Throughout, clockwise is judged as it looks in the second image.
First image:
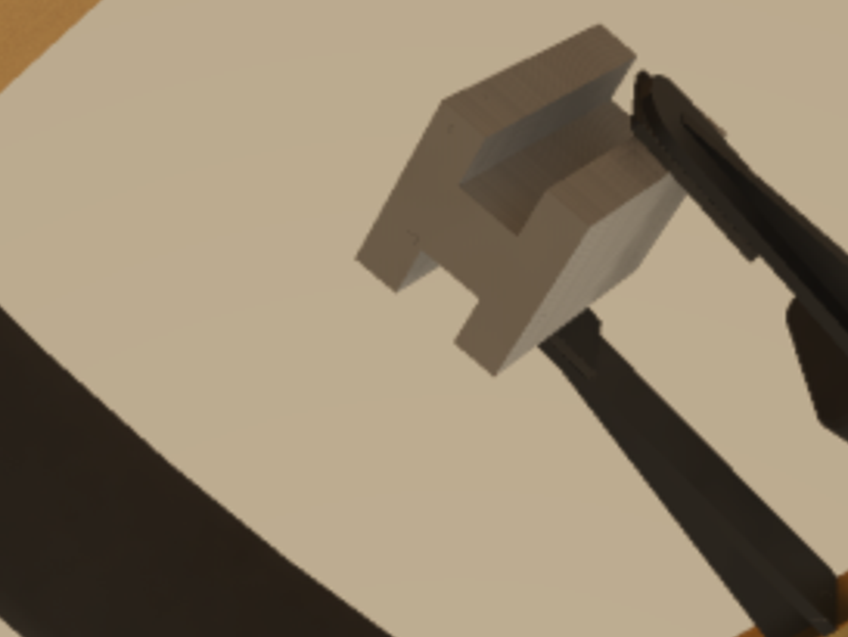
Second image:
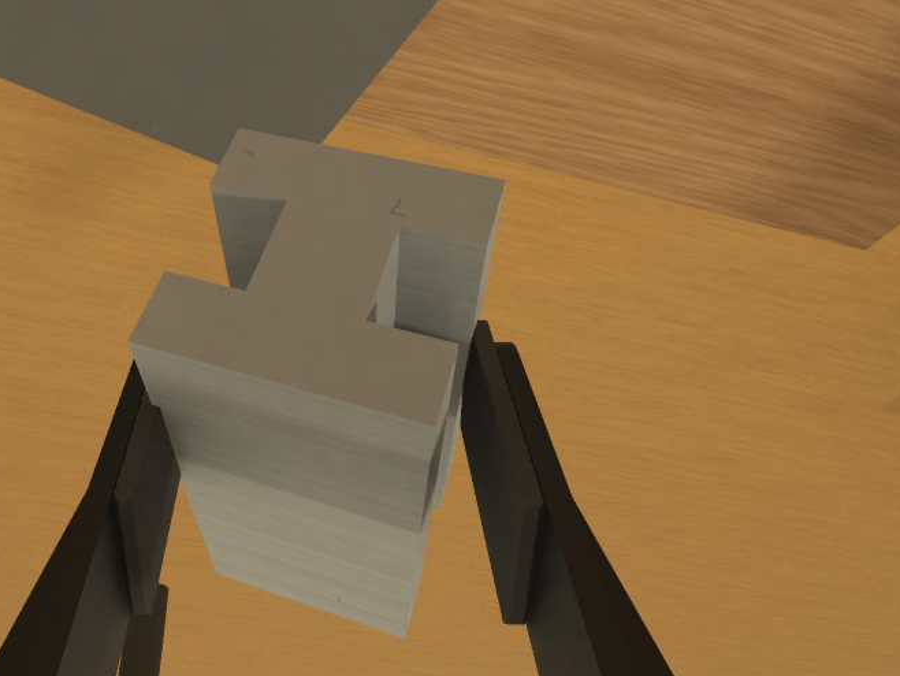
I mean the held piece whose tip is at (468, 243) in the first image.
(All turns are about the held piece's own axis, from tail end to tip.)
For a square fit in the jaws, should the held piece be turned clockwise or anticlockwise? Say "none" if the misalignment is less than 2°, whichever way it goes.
anticlockwise
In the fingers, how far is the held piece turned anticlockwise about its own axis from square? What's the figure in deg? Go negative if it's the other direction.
-18
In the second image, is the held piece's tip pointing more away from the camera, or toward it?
away
